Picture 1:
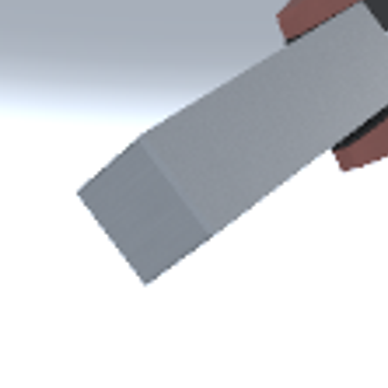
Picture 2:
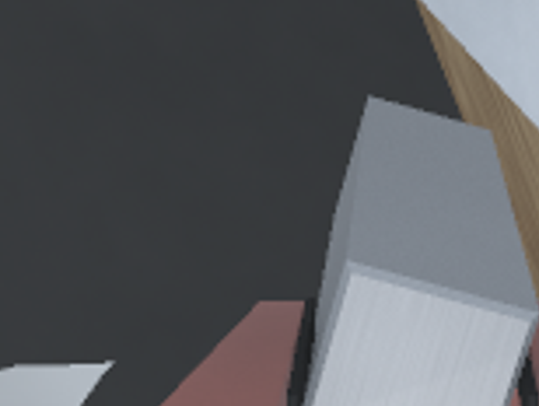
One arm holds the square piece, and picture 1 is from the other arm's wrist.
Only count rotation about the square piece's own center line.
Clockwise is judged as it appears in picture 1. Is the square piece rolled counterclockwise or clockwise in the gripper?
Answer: Counterclockwise
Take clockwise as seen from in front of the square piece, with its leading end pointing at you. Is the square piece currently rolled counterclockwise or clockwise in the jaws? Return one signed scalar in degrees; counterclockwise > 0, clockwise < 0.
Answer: +16.1
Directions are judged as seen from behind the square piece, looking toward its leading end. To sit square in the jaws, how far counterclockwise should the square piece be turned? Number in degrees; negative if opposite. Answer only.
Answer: +16.1
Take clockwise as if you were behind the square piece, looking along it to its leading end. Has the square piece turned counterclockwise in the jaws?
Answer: No
